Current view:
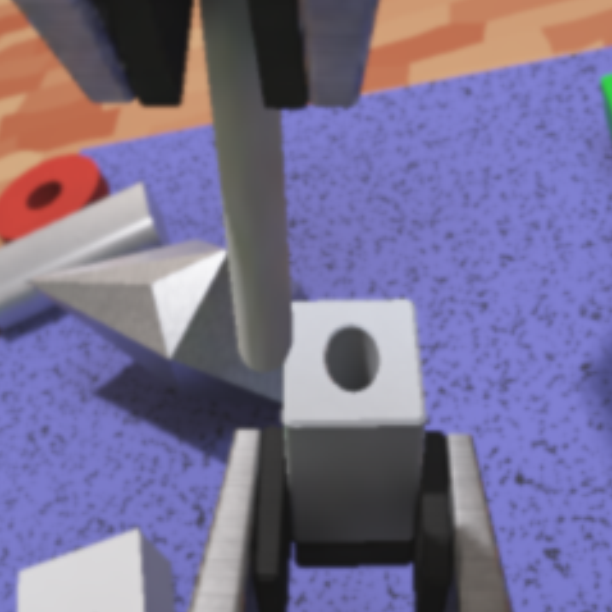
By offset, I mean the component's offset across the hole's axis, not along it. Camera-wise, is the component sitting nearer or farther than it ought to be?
nearer
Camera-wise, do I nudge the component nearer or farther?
farther
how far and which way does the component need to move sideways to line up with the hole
7.0 mm right
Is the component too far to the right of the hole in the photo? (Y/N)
N
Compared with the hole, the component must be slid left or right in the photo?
Right
